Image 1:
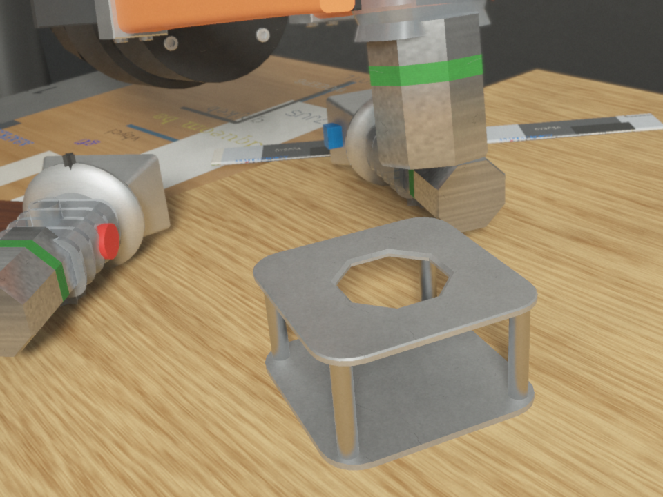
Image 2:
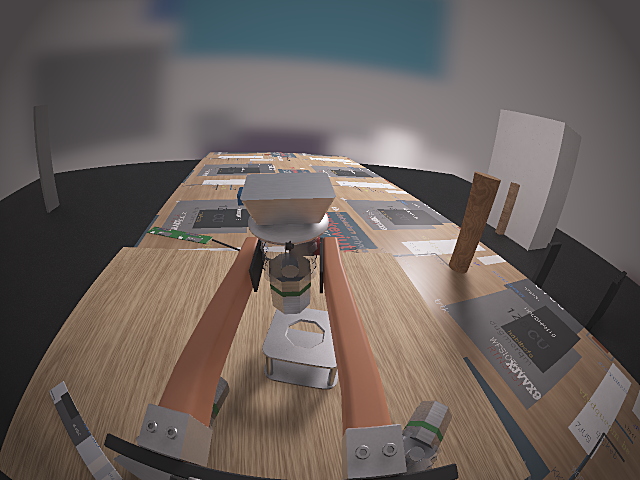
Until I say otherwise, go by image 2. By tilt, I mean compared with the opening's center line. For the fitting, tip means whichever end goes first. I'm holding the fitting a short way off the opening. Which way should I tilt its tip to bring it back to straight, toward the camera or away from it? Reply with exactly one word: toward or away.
toward
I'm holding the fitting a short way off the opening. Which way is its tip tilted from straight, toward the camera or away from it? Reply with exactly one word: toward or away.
away
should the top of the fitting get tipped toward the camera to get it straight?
no
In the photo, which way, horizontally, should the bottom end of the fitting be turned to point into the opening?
Left
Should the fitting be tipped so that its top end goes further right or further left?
right
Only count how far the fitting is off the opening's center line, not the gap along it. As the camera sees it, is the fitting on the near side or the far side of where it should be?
the far side
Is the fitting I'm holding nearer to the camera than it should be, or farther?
It's farther than it should be.
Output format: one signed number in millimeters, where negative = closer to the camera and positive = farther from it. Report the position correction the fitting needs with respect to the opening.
-2.8
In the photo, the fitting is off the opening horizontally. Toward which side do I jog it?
The right side
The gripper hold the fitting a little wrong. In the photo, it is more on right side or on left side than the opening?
Left side
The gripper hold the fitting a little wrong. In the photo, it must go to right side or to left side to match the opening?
Right side
